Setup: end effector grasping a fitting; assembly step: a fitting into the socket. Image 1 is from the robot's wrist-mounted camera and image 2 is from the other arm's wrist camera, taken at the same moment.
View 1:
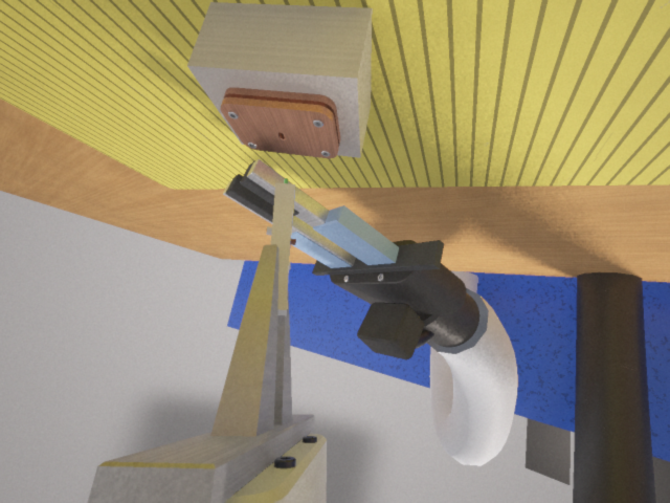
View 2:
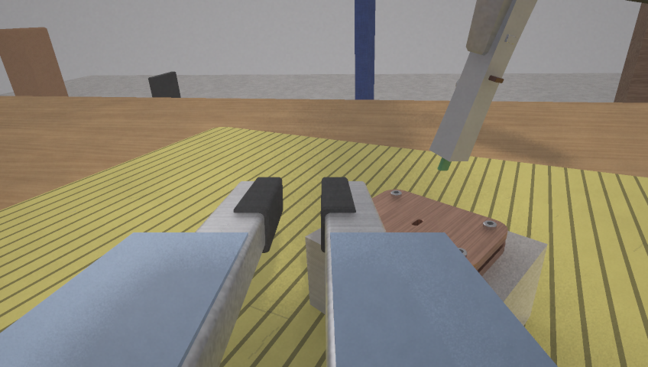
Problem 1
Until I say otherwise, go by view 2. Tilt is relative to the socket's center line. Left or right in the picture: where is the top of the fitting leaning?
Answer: Right
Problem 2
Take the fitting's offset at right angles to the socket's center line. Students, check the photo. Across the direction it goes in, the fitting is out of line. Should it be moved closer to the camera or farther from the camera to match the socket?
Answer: Farther
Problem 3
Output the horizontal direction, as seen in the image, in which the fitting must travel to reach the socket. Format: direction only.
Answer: left
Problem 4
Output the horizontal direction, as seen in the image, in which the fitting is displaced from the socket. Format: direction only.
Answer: right
